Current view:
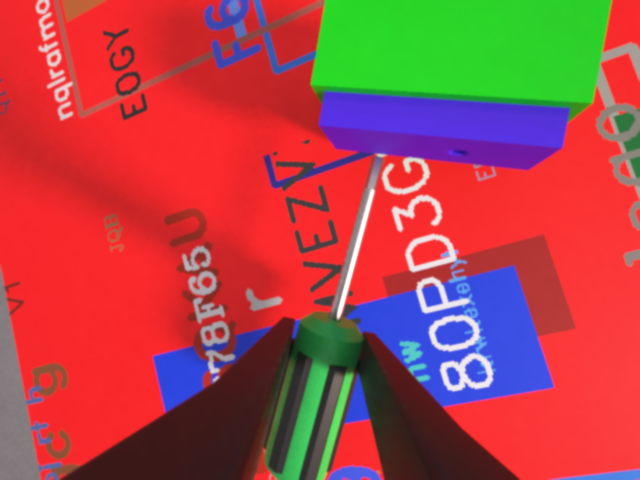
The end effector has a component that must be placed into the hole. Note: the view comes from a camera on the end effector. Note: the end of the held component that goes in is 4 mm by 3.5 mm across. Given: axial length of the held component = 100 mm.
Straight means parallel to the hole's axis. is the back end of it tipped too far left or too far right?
left
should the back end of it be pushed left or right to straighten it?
right
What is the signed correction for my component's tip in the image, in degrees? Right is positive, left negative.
-5°
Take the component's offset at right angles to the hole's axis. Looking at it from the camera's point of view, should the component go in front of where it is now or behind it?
front
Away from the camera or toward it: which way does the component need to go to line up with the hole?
toward
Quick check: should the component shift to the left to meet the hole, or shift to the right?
It should shift to the right.
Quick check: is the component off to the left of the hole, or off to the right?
It's off to the left.
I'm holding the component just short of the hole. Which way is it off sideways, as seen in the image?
Left.
